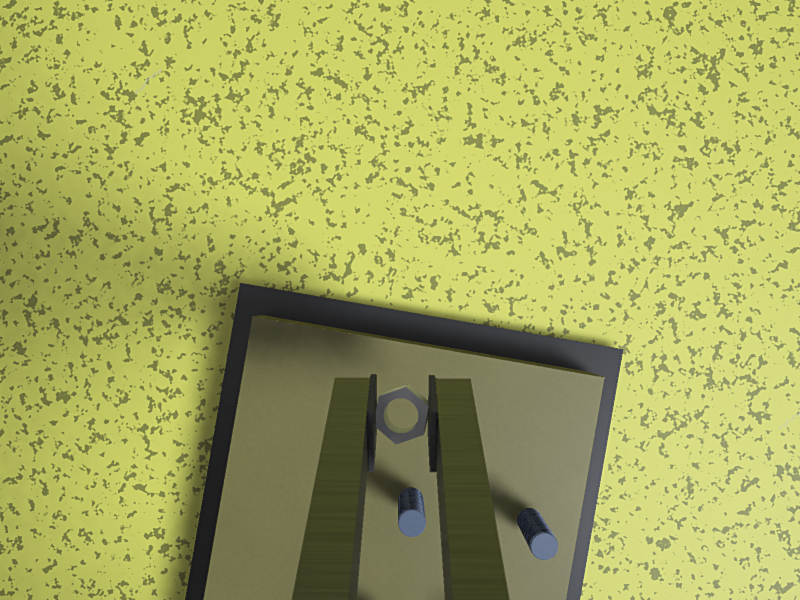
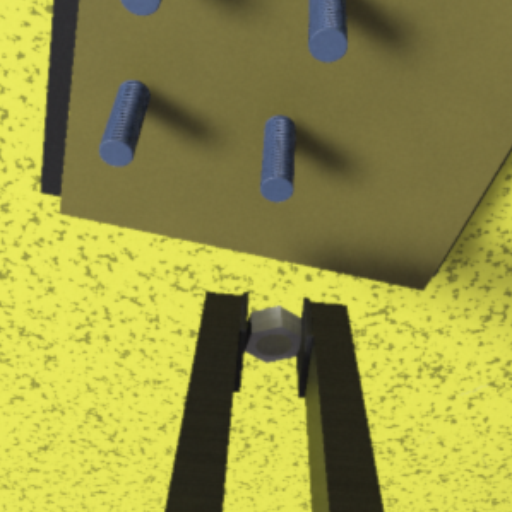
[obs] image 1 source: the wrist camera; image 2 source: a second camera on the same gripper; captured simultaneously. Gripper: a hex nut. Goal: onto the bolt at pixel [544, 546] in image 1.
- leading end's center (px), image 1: (403, 411)
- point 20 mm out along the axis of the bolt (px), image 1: (565, 583)
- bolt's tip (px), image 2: (115, 154)
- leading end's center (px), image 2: (272, 323)
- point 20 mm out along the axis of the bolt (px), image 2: (89, 237)
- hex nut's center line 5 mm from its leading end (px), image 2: (274, 344)
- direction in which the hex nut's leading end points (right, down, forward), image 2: [-0.06, -0.69, 0.73]
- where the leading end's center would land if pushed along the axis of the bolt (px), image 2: (274, 285)
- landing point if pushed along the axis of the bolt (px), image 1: (403, 404)
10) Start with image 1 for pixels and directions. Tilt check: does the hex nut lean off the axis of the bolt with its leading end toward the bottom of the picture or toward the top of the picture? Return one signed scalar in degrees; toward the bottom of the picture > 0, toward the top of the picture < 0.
0
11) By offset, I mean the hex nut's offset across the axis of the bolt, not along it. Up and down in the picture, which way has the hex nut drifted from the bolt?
Up
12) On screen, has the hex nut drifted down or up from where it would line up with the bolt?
Up
